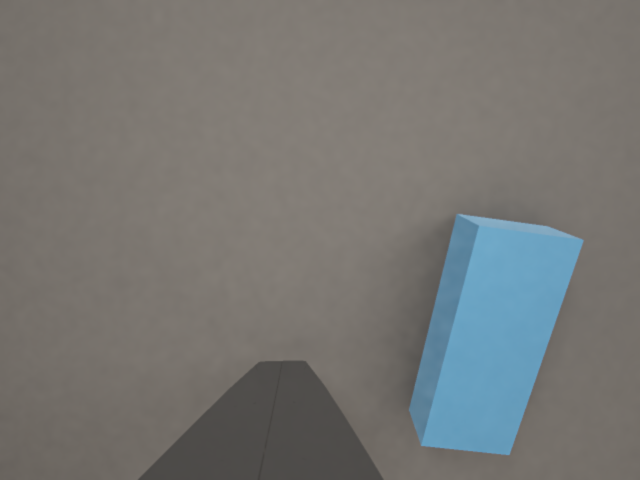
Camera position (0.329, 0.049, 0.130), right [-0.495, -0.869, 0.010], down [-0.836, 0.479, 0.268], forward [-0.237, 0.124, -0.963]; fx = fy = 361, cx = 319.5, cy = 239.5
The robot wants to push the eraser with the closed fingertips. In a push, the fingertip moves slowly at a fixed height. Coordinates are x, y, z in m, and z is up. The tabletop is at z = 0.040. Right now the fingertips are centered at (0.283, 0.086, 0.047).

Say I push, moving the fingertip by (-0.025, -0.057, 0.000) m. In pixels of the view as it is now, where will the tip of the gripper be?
(520, 345)

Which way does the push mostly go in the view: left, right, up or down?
right

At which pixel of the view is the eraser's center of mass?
(483, 337)

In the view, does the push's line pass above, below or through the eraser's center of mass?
Below it

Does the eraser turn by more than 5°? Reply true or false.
true

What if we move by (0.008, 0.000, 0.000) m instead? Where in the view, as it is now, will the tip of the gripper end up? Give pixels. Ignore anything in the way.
(266, 344)

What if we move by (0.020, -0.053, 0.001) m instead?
(432, 208)
